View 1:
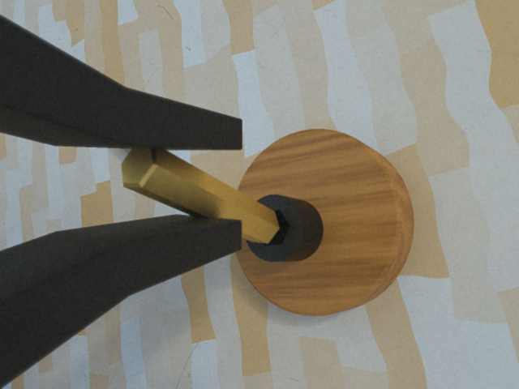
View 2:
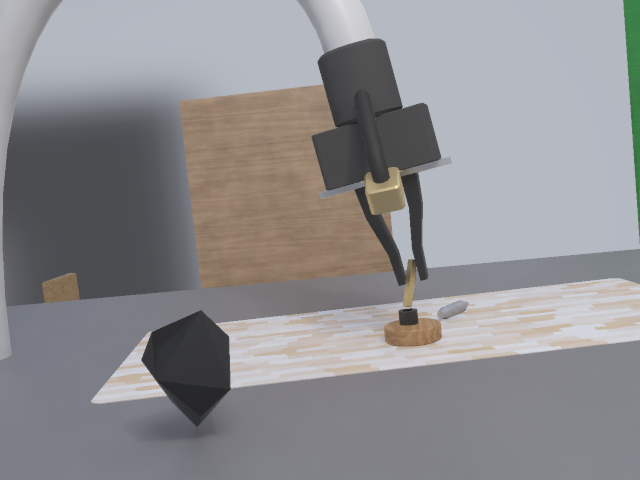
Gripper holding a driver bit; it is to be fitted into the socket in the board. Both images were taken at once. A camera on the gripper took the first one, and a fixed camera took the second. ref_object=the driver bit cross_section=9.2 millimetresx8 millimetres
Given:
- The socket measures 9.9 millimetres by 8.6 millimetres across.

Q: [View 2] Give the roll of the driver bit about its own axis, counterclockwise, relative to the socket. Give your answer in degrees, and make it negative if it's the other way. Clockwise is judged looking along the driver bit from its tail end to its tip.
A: -10

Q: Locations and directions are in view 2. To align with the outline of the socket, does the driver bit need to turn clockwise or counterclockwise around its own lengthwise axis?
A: Counterclockwise

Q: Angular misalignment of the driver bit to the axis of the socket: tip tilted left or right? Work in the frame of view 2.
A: Left

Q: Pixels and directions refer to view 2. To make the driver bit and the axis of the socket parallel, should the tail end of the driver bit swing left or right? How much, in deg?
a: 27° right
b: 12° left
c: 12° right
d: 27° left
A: b
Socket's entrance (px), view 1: (272, 227)
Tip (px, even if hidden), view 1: (264, 227)
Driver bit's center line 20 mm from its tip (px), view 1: (215, 202)
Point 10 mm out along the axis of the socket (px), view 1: (250, 225)
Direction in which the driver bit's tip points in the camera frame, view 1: [0.52, 0.31, 0.79]
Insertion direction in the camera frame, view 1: [0.53, 0.11, 0.84]
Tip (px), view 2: (407, 306)
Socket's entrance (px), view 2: (407, 310)
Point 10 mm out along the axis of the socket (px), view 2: (406, 299)
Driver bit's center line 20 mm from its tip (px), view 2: (409, 284)
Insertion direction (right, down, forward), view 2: [0.10, 0.99, 0.08]
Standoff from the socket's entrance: 3.7 mm
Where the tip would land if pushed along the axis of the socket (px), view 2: (407, 310)
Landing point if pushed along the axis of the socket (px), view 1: (272, 228)
